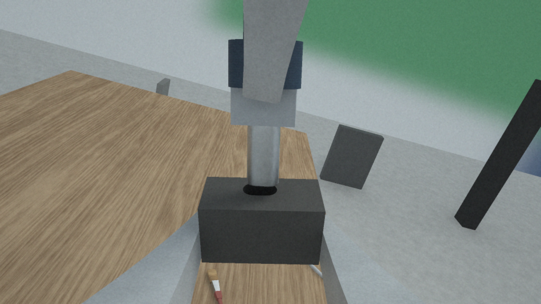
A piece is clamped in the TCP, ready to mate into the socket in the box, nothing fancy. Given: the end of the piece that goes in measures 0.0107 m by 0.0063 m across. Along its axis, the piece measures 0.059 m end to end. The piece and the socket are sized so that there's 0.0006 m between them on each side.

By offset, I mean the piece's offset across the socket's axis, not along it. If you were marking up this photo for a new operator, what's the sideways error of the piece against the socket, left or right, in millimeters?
Right, 0.9 mm
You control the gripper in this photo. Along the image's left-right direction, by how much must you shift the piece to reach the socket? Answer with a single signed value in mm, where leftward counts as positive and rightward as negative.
+0.9 mm
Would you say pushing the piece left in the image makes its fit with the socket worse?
No
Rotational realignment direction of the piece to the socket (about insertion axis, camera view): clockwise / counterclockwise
counterclockwise
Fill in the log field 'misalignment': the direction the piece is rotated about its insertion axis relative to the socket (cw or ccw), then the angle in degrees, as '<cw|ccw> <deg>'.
cw 6
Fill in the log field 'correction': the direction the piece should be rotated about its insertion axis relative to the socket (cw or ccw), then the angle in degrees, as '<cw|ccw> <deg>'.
ccw 6
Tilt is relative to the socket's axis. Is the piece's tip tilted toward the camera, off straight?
Yes.
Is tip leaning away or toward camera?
toward
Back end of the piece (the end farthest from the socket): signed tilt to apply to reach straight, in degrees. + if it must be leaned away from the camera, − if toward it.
-13°
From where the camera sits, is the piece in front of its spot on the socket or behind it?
in front
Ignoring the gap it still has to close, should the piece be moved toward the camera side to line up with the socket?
No
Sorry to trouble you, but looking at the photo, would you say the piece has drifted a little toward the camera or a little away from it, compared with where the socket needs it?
toward
